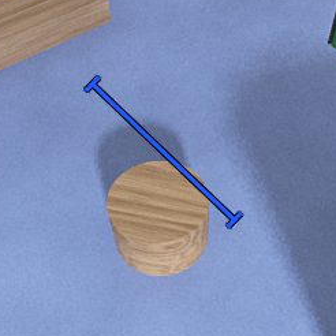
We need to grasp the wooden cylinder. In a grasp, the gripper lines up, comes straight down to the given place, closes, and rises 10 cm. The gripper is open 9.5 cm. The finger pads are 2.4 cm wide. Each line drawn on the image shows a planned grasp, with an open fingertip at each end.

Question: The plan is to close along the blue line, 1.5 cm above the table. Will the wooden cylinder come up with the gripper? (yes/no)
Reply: no
